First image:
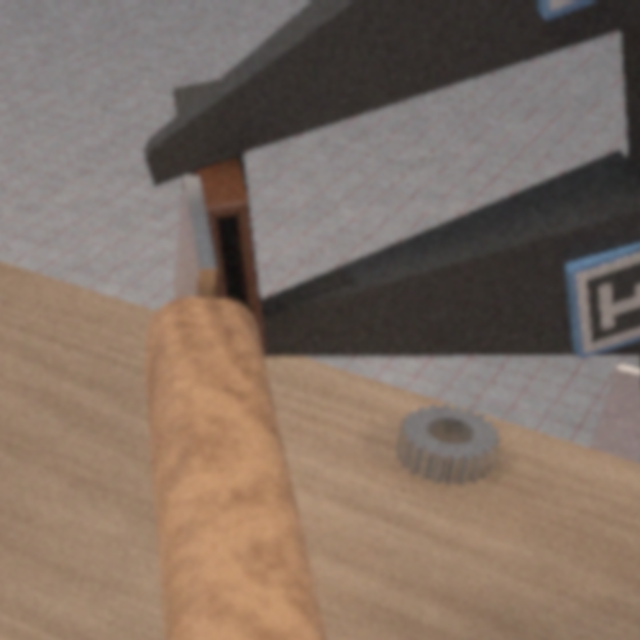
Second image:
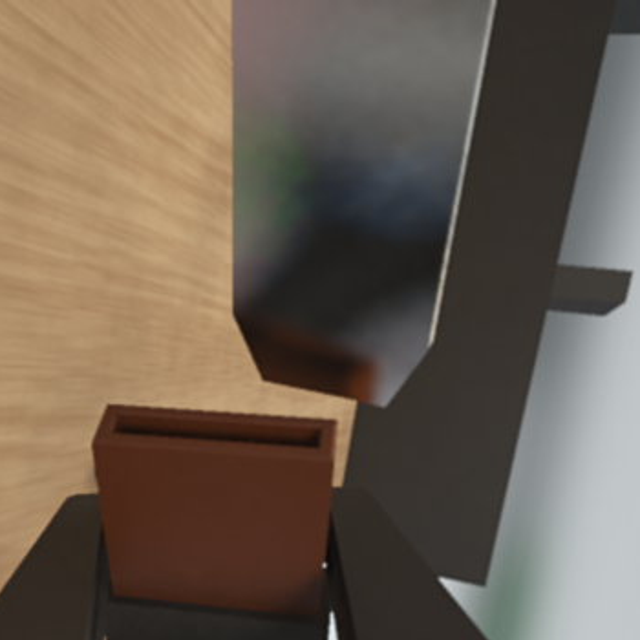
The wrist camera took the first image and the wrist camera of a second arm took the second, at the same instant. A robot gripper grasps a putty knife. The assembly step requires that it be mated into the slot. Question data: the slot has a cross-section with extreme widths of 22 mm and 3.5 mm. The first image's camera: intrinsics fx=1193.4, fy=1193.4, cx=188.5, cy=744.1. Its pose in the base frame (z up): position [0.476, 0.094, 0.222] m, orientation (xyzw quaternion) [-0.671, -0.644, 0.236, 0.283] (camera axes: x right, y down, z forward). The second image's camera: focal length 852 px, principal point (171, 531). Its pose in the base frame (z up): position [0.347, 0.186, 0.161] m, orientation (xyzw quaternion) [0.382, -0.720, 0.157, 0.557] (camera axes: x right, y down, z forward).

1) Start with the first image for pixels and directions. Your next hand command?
Roll the putty knife 14 deg counterclockwise, as seen from its back end. Move the putty knife 7 mm right and 11 mm away from the camera. Then guide it straight in.
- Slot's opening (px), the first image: (235, 285)
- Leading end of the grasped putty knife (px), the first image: (182, 227)
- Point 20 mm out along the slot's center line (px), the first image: (247, 343)
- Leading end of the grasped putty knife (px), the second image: (323, 391)
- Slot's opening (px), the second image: (215, 428)
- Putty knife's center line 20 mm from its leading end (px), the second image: (339, 213)
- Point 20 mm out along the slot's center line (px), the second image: (211, 251)
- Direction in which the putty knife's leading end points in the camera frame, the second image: [0.05, 0.72, 0.69]
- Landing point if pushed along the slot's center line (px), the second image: (323, 397)
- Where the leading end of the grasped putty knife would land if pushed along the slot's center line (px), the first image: (181, 224)
